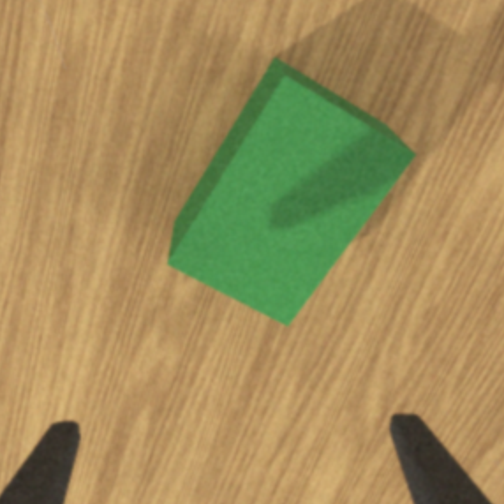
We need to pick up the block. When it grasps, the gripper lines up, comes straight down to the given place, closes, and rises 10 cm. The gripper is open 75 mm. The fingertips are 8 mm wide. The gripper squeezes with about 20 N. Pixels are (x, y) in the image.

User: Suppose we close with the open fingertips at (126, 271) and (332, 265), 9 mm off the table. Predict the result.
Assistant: It slips out of the fingers as they lift.
